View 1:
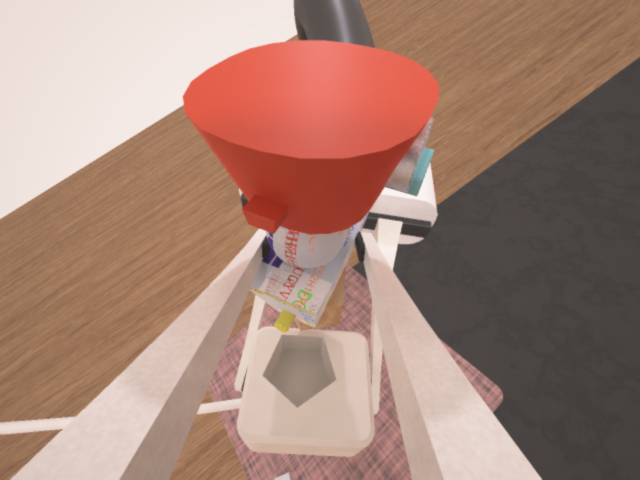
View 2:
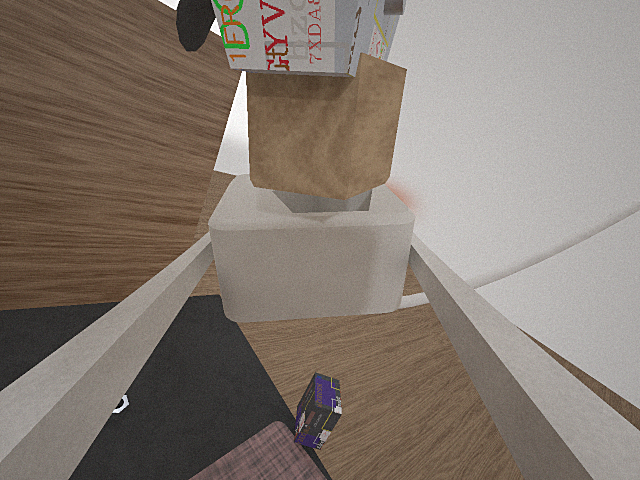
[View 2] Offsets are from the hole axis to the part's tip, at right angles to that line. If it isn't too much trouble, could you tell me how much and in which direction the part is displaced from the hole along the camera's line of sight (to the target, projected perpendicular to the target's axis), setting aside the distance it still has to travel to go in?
24.7 mm toward the camera
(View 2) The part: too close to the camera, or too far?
Too close
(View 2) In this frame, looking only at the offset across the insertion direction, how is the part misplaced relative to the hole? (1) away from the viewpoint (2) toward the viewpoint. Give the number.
2
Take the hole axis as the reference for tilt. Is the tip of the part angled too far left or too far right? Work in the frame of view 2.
Too far left
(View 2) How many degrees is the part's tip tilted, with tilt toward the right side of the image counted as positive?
-3.1°
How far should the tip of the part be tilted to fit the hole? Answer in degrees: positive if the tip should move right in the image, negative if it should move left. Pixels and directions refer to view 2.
+3.1°
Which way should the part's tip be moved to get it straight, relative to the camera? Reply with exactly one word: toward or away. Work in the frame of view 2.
away
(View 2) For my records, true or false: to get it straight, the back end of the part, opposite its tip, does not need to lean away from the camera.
True
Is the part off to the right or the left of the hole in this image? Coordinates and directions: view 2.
The left
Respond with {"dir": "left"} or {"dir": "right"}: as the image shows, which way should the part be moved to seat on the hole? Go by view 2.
{"dir": "right"}
